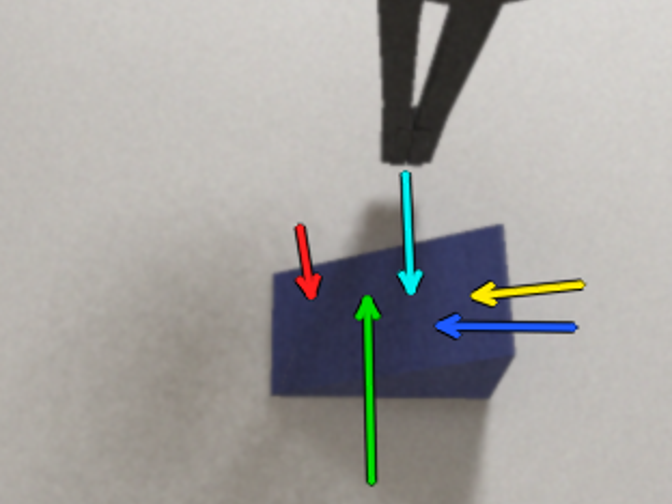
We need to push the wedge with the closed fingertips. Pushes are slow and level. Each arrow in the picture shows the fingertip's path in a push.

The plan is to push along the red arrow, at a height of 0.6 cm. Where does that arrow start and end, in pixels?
From (299, 227) to (311, 295)

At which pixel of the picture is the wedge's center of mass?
(414, 320)

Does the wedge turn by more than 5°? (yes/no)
yes
